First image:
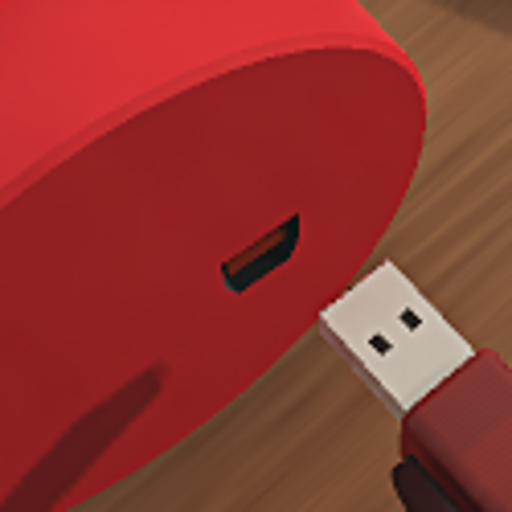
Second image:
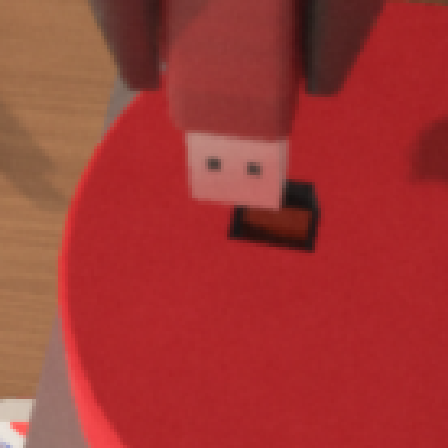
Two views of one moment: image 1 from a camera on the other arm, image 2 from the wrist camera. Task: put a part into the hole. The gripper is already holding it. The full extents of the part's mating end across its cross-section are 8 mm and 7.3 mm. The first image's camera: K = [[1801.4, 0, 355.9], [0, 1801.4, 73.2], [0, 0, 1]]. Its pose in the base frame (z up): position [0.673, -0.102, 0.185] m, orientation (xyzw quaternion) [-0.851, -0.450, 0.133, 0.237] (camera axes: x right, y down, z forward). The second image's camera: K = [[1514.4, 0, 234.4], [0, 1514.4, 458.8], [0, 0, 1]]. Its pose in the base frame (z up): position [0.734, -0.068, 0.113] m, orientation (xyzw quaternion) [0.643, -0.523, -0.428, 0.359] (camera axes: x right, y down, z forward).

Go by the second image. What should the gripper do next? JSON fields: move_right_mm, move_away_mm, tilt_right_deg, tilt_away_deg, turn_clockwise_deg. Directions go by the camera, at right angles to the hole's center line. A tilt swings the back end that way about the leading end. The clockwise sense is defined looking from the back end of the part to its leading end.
{"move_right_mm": 3.6, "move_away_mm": 1.9, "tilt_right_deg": 3, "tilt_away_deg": -4, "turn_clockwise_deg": 0}
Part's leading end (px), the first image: [352, 300]
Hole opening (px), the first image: [262, 257]
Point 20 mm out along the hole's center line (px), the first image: [396, 420]
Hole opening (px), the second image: [277, 211]
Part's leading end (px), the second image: [241, 172]
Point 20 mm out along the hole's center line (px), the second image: [288, 87]
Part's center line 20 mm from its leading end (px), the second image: [238, 19]
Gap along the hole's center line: 0.94 cm
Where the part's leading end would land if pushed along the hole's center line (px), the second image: [239, 225]
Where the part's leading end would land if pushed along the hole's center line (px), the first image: [290, 226]

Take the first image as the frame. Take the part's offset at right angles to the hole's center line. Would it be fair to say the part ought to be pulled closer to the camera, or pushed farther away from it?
pushed

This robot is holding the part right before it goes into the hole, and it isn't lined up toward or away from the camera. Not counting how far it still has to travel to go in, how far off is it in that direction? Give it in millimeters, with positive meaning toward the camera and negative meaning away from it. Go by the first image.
+1.4 mm
